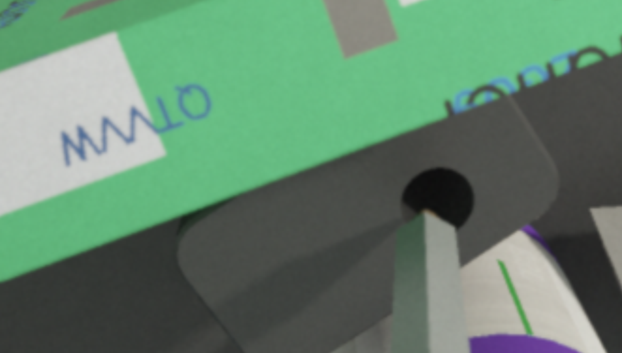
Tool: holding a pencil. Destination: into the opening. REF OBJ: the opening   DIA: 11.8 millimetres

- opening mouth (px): [437, 202]
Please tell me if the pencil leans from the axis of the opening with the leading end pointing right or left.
right
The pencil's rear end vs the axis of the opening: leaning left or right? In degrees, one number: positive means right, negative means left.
-5
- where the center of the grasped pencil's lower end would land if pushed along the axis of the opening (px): [423, 204]
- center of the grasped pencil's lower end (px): [425, 211]
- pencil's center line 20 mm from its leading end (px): [427, 265]
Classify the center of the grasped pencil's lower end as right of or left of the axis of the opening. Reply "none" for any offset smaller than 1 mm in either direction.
left
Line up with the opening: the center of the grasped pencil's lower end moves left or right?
right
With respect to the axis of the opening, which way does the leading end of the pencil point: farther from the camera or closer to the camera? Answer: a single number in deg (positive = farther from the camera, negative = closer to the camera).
+10
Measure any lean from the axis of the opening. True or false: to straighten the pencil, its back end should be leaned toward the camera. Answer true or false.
false
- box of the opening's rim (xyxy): [400, 167, 474, 237]
